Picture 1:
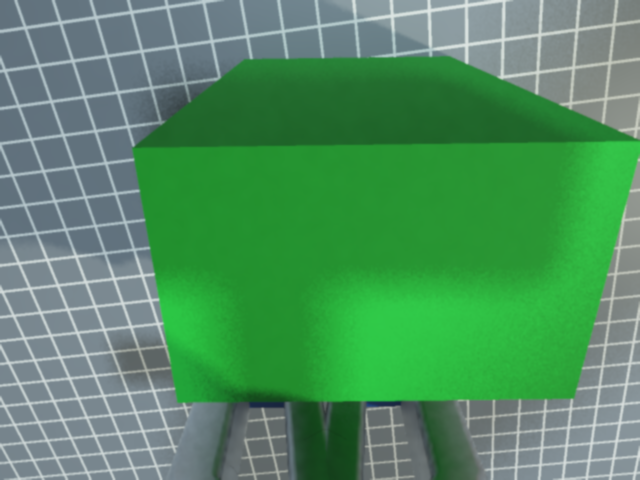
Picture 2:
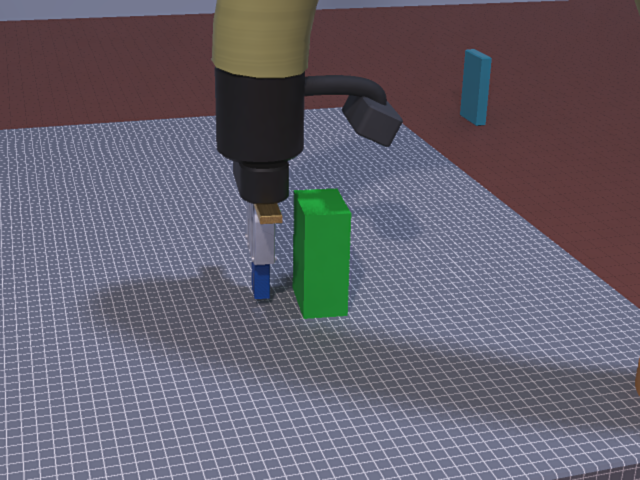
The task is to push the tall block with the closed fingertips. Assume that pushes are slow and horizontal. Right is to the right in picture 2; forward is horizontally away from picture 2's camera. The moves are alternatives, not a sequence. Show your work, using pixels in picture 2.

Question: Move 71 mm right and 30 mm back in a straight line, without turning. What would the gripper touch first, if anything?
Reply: Path of the gripper's tip: [260, 293] to [354, 313]
Height above the table: 7 mm to 7 mm
After 24 mm, a finger hits the tall block at [301, 256].
Answer: The tall block

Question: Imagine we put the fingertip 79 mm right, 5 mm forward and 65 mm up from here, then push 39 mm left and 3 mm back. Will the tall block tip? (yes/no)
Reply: Center of mass: [320, 252]
Path: [365, 215] to [313, 215]
The push is 72 mm up, and the edge of the base is 17 mm past the center of mass.
Tipping takes table friction over about 0.2, and most tables have more.
Answer: yes

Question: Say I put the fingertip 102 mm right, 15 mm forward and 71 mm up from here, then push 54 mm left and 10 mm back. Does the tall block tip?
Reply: Center of mass: [320, 252]
Path: [395, 203] to [324, 207]
The push is 78 mm up, and the edge of the base is 17 mm past the center of mass.
Tipping takes table friction over about 0.2, and most tables have more.
Answer: Yes.
